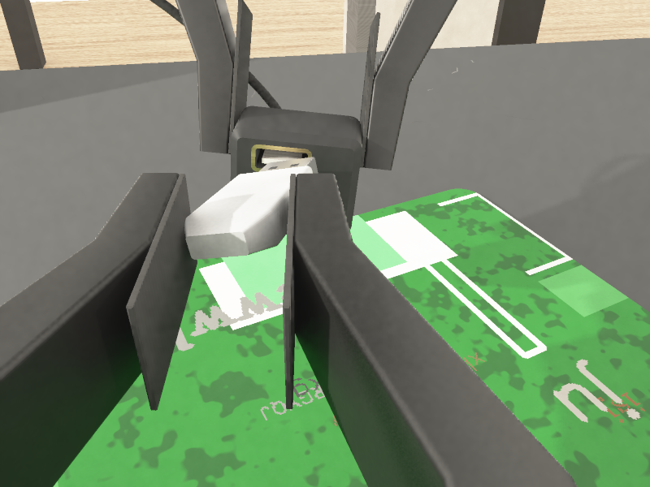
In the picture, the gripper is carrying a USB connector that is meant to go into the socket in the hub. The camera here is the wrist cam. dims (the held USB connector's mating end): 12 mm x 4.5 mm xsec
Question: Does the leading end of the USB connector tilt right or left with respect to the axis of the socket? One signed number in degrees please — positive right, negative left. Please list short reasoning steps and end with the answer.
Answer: Leading end at (293, 168)
30 mm back along its center line: (247, 214)
If it were straight, that would be at (280, 233)
The difference has a component of 36.1 px left
At about 5.17 px/mm, that's 36.1 / 5.17 = 7.0 mm
Its rear end leans asin(7.0 / 30) = 13° that way, so its leading end points right
So: 13

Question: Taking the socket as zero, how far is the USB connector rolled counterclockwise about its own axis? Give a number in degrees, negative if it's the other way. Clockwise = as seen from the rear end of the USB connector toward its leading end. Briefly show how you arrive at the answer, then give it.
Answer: Across its leading end, its midline runs from (291, 159) to (295, 177)
Matched to the socket, that would run from (294, 159) to (292, 177)
So it's rolled about 18° counterclockwise
So: 18

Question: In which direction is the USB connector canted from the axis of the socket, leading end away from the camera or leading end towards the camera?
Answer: Away

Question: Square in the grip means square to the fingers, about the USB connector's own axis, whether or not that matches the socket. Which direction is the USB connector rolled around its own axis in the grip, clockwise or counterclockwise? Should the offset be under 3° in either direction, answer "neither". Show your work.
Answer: Across its leading end, its midline runs from (291, 159) to (295, 177)
Square in the fingers, that would run from (293, 159) to (293, 177)
So it's rolled about 12° counterclockwise
So: Counterclockwise
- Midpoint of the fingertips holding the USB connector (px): (241, 220)
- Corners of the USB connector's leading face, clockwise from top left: (268, 162), (314, 156), (318, 174), (272, 180)
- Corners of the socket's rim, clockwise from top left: (255, 147), (308, 153), (306, 172), (255, 167)
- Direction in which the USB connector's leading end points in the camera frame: [0.24, -0.41, 0.88]
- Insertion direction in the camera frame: [0.04, -0.54, 0.84]
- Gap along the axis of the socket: 3.5 mm
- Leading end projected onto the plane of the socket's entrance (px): (294, 162)
